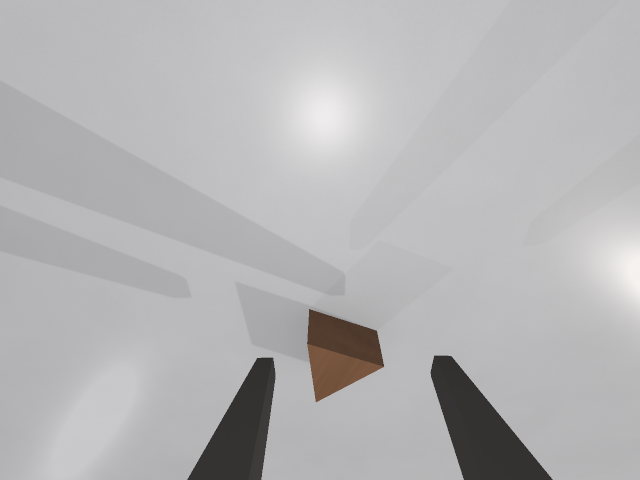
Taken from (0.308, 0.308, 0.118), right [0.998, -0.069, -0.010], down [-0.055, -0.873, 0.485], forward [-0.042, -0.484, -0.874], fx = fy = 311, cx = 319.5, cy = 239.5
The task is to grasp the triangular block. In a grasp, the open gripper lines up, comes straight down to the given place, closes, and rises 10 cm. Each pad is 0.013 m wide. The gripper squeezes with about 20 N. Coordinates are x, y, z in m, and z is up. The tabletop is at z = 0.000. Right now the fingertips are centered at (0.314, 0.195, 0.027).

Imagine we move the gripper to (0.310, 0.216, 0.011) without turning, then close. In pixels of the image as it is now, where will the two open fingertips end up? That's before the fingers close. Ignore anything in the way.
(264, 305) and (417, 302)

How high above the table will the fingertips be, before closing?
0.011 m

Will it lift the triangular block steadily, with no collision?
No.
